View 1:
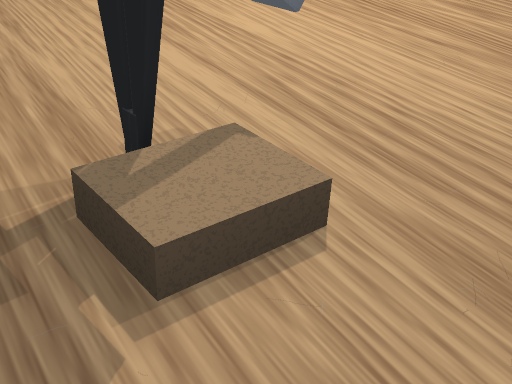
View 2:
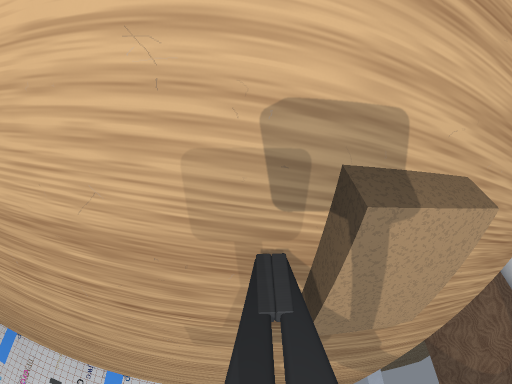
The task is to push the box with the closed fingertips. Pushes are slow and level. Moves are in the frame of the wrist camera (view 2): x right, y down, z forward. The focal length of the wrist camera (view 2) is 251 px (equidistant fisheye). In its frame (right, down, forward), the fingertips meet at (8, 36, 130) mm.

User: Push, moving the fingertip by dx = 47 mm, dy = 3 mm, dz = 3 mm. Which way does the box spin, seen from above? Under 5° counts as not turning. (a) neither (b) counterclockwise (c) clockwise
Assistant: a

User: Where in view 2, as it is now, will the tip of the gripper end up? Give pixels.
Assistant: (351, 259)

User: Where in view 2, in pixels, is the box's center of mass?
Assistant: (391, 265)
